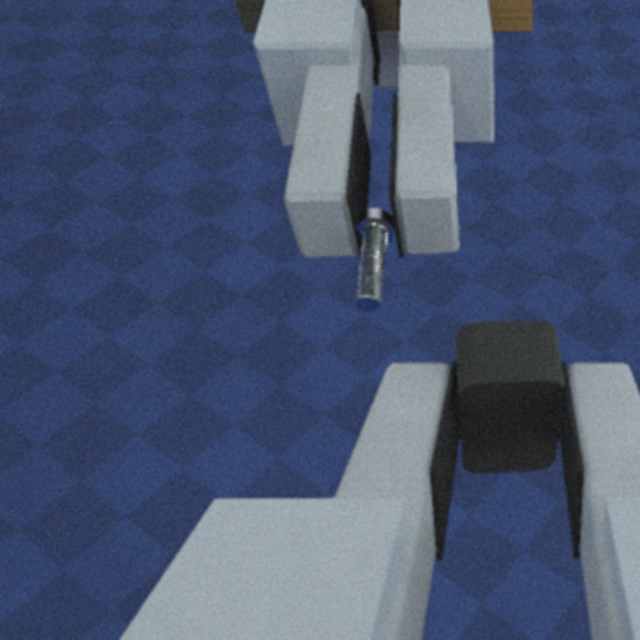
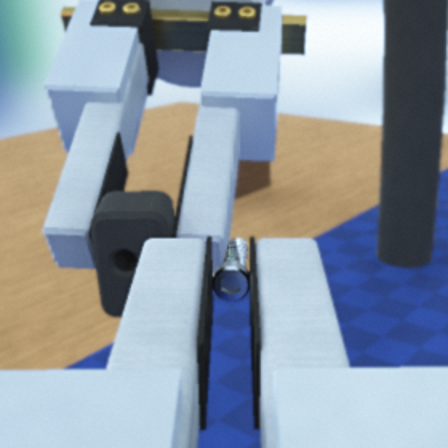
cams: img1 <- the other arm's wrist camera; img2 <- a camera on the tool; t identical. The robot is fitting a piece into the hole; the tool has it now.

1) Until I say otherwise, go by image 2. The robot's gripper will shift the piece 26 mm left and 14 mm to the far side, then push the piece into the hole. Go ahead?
Not yet. Tilt the piece's back end 5° right and 5° to the far side, pivoting on its tip. Then make that move, and push it straight in.
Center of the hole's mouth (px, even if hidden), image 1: (514, 361)
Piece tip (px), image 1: (367, 304)
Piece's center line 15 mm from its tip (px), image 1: (374, 248)
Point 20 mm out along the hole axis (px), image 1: (506, 293)
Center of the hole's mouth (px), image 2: (124, 262)
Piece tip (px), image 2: (237, 247)
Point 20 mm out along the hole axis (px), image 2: (110, 301)
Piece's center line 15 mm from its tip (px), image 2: (233, 270)
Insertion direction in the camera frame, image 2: [-0.03, -0.47, 0.88]
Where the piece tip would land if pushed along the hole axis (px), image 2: (237, 231)
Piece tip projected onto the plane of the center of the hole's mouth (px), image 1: (365, 339)

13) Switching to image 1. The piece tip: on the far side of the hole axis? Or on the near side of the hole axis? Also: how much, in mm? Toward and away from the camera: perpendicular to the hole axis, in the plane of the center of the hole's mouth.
7 mm to the near side
